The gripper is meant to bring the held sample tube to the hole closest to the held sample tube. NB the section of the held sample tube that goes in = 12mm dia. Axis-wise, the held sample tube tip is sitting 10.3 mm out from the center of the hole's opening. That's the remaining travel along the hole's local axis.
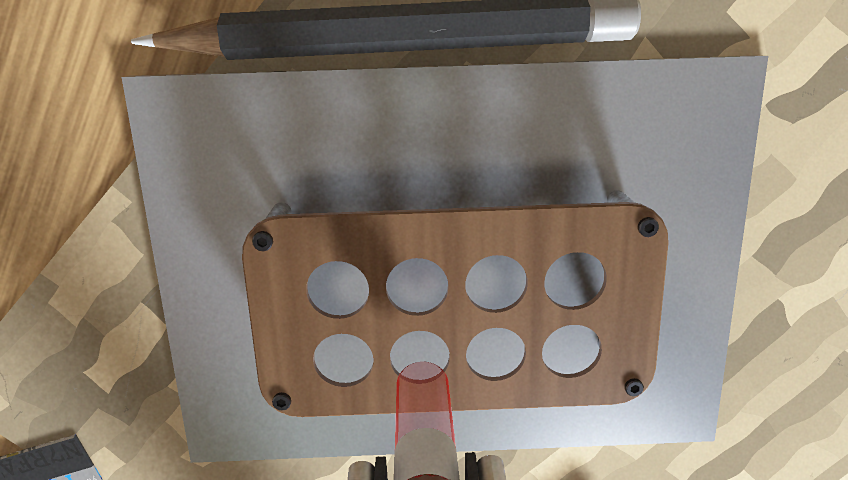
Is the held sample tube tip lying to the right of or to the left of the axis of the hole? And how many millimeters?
right, 0.4 mm
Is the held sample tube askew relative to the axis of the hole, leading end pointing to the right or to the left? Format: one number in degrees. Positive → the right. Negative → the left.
0
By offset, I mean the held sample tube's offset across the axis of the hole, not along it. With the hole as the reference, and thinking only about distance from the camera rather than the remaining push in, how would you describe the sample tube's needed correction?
Closer to the camera
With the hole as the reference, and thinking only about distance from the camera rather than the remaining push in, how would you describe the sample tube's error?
Further from the camera than the target
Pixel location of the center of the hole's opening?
x=419, y=357
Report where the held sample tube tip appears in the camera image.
x=422, y=382
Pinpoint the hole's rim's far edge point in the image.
x=420, y=383
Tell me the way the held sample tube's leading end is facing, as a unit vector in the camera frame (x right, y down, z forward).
[-0.02, -0.33, 0.94]
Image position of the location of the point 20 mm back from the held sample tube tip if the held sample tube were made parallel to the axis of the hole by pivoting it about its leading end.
x=424, y=435
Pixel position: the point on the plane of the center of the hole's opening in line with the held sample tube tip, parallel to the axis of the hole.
x=421, y=359
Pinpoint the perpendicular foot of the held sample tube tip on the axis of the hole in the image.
x=420, y=379
